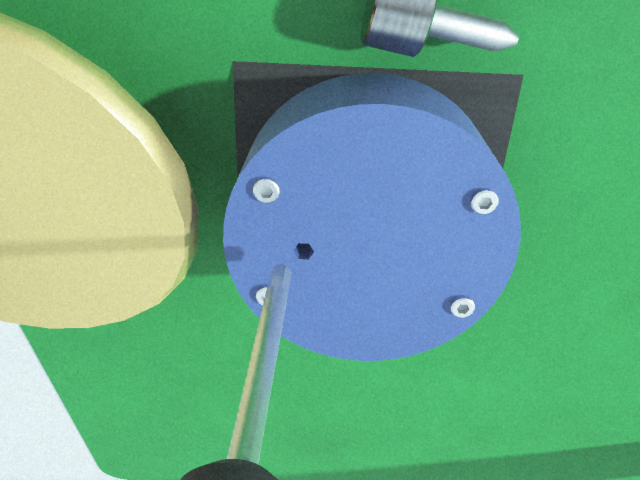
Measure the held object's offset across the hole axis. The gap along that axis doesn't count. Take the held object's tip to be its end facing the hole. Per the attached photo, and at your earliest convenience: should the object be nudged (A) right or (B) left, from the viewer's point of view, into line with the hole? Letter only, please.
A
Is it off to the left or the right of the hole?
left
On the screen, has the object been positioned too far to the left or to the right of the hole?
It has been positioned too far to the left.
